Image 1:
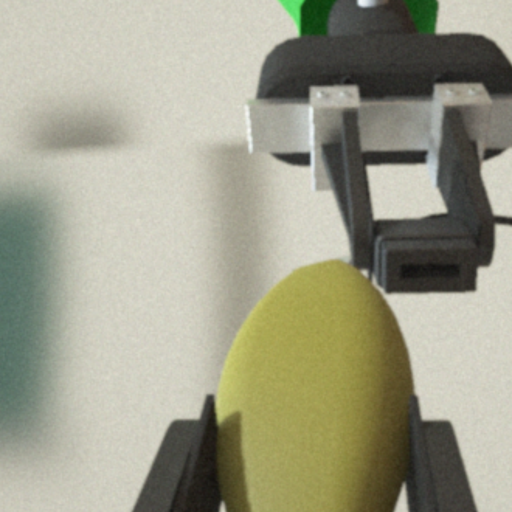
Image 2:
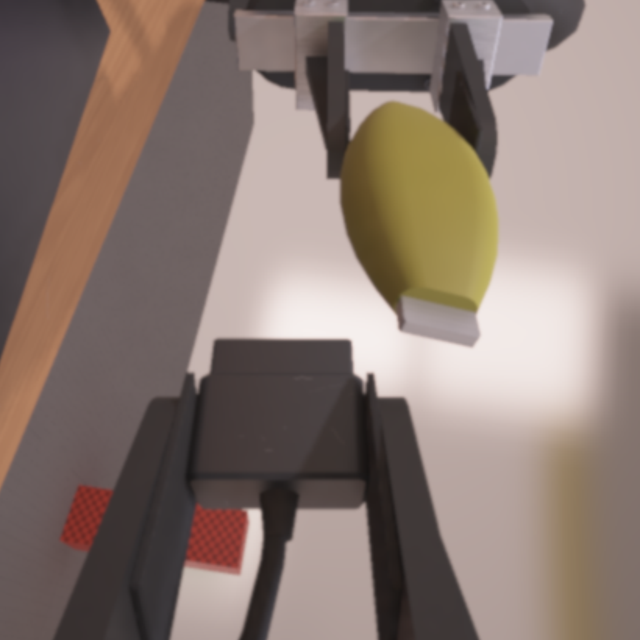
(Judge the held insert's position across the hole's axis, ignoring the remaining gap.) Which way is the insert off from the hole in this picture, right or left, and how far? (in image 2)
Right, 28.3 mm

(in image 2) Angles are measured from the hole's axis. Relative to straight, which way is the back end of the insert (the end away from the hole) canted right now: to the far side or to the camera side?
Far side

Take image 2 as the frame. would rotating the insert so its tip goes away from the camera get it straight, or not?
yes
